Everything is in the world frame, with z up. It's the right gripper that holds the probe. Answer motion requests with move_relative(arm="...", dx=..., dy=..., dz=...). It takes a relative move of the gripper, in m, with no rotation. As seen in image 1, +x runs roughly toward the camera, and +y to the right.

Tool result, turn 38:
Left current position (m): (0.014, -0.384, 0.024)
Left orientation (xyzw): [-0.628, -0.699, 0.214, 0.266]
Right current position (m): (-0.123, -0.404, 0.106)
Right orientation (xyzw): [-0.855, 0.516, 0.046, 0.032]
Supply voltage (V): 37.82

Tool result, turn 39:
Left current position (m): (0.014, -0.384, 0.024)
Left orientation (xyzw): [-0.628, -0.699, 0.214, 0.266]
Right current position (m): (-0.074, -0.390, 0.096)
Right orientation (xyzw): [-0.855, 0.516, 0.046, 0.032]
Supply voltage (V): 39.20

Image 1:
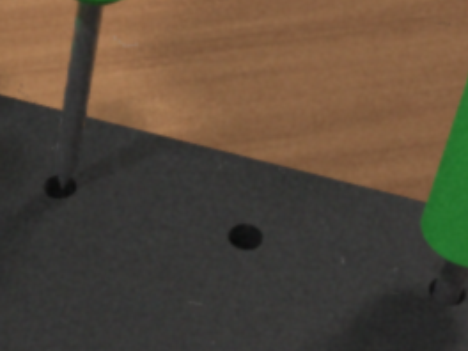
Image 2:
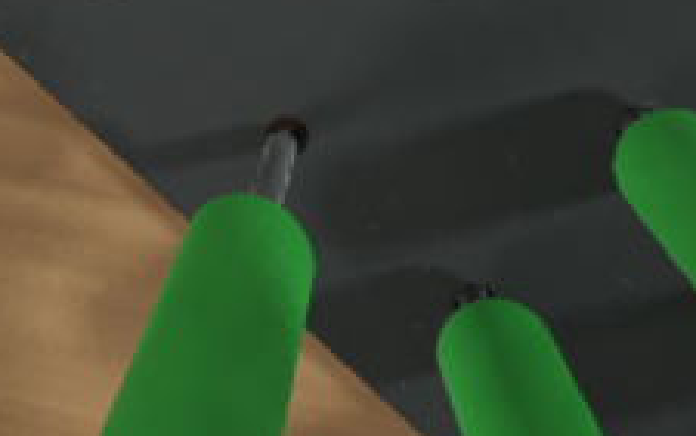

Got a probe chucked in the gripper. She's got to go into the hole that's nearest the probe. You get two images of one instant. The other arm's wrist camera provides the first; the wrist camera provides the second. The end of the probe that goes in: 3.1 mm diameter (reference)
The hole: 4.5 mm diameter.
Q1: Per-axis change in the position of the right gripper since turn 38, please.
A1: (0.049, 0.014, -0.010)

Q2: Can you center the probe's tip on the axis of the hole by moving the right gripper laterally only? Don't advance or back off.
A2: move_relative(arm="right", dx=0.000, dy=0.000, dz=0.000)
